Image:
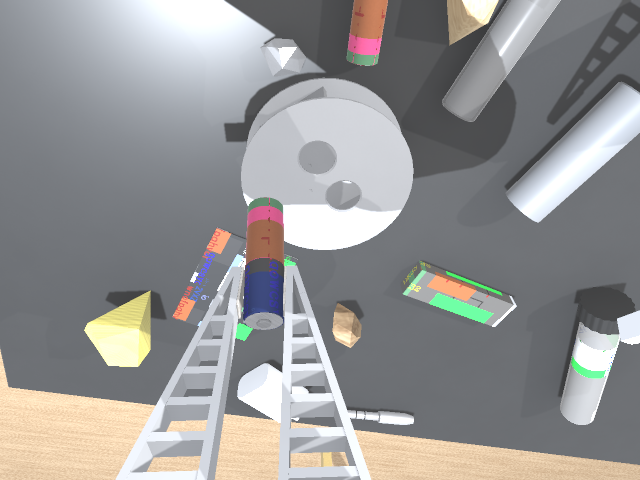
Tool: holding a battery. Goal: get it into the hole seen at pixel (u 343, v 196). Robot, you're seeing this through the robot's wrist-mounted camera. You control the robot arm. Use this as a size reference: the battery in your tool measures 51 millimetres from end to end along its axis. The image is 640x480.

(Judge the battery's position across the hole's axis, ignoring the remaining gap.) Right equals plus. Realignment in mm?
35 mm
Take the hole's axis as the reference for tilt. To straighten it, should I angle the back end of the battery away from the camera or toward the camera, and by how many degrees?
Toward the camera, 17 degrees
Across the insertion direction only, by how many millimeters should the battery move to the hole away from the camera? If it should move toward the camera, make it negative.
+19 mm
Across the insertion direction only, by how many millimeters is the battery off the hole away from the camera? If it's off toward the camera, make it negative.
-19 mm
